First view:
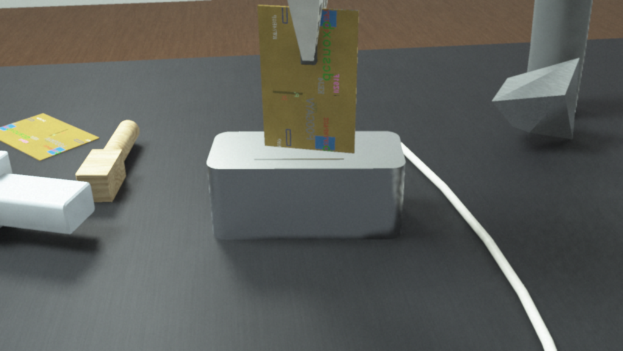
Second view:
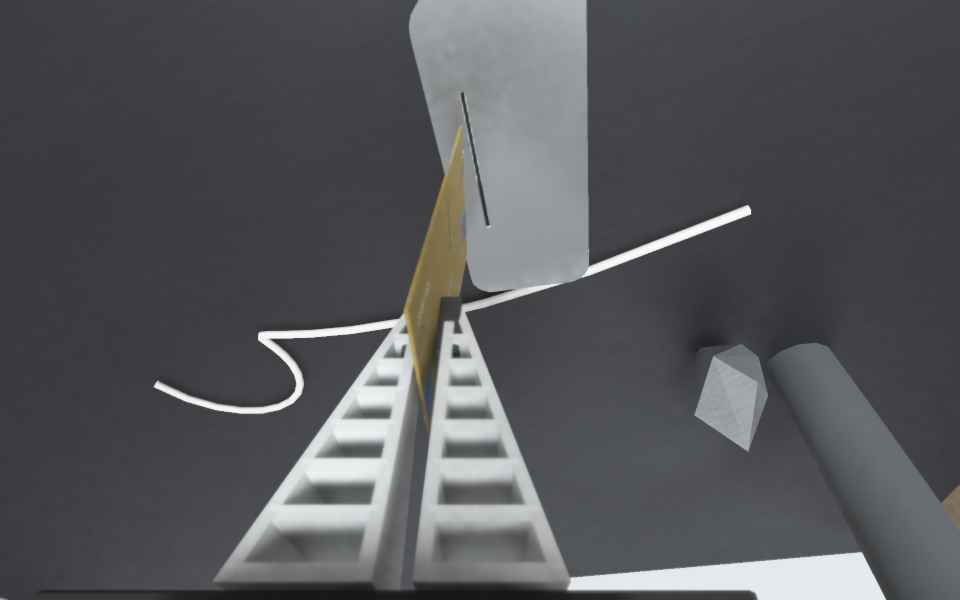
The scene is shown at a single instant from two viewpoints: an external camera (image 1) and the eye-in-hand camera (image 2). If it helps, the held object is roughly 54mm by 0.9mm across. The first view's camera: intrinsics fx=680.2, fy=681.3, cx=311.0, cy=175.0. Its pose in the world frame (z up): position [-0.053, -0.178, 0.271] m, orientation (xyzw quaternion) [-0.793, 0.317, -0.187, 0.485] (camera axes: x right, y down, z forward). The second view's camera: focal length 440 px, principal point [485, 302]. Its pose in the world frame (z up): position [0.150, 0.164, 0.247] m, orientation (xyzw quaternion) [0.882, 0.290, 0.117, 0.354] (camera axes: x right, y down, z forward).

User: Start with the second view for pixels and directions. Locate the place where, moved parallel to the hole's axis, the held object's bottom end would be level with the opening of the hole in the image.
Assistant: [464, 184]
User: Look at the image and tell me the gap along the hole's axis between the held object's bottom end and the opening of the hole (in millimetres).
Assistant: 9 mm
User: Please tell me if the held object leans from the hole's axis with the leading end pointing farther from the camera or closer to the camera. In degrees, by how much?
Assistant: Closer, 1 degree
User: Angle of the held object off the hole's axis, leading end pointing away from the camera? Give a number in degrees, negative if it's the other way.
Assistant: -1
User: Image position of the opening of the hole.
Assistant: [476, 167]
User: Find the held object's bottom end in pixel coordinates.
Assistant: [463, 197]
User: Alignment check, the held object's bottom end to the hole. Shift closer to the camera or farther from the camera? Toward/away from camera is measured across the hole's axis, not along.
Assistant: Closer
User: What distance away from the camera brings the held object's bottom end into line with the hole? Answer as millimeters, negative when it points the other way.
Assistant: -8
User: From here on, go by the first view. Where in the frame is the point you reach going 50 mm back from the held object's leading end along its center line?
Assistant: [308, 71]
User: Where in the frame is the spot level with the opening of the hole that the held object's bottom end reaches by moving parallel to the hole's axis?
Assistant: [309, 163]
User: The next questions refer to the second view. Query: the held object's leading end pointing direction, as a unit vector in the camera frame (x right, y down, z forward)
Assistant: [0.09, -0.70, 0.71]
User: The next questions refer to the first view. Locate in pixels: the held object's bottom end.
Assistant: [309, 149]
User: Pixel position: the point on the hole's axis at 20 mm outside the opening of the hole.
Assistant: [298, 128]
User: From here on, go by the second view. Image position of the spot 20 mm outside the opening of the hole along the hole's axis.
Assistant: [475, 194]
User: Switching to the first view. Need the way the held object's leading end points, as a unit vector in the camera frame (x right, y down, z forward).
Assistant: [0.01, 0.84, 0.54]
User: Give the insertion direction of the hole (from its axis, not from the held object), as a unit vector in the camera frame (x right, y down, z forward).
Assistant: [0.01, 0.89, 0.46]
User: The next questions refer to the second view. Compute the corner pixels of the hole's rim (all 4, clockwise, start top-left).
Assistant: [460, 96], [464, 95], [489, 224], [486, 224]
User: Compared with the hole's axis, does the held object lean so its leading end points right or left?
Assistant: Right
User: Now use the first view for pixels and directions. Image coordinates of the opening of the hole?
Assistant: [298, 159]
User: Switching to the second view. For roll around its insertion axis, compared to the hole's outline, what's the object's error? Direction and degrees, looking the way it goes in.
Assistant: Clockwise 10°
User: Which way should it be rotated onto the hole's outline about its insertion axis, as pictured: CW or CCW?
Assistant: CCW
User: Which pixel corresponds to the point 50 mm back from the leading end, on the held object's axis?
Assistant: [443, 287]
